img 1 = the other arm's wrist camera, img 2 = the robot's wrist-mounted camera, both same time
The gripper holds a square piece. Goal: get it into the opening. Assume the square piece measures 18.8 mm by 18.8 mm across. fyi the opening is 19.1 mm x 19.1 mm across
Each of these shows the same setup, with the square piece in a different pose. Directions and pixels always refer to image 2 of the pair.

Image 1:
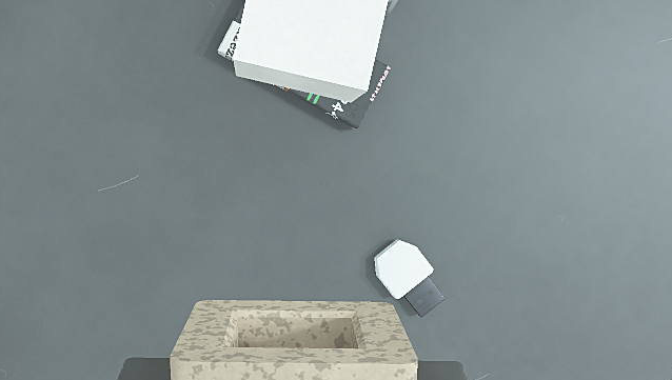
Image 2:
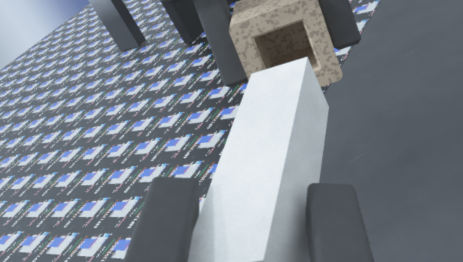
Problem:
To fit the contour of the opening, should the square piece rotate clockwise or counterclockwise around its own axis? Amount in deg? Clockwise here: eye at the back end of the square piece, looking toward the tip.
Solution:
2.5 degrees clockwise
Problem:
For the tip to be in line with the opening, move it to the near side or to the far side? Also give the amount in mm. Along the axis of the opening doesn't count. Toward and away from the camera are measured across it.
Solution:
0.1 mm to the near side
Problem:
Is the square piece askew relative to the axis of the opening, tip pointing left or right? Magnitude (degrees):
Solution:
10.1 degrees right
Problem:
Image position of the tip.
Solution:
(290, 90)
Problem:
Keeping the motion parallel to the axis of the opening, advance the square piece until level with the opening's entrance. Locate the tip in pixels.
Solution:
(286, 53)

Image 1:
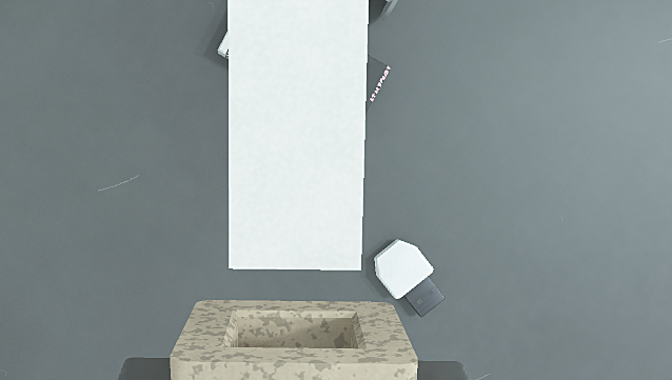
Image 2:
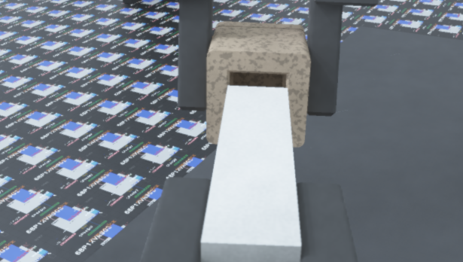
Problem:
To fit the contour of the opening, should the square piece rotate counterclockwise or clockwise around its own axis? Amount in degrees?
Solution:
0.0 degrees
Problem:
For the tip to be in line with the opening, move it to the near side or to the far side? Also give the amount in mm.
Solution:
0.0 mm
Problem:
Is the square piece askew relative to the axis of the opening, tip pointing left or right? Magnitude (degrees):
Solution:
0.0 degrees
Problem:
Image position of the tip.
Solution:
(256, 114)
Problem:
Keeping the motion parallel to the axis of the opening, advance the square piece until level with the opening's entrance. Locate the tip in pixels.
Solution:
(257, 100)
